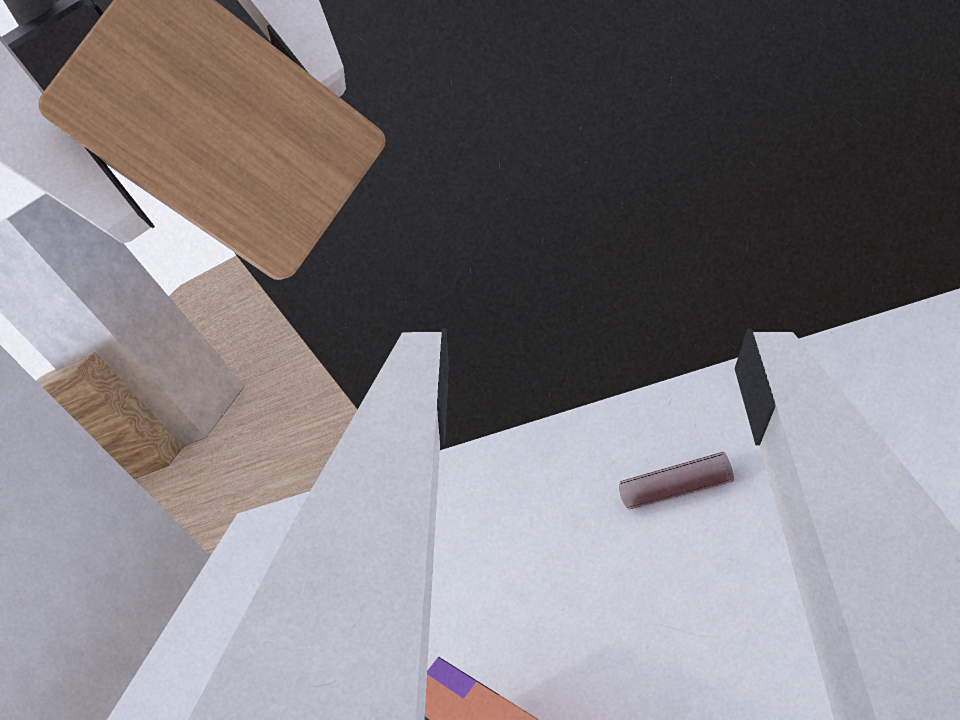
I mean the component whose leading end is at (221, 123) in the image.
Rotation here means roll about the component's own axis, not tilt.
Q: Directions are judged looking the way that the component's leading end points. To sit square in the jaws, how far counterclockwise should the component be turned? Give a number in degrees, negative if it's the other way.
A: 18
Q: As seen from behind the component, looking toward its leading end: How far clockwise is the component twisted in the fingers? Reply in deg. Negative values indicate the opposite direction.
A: 18
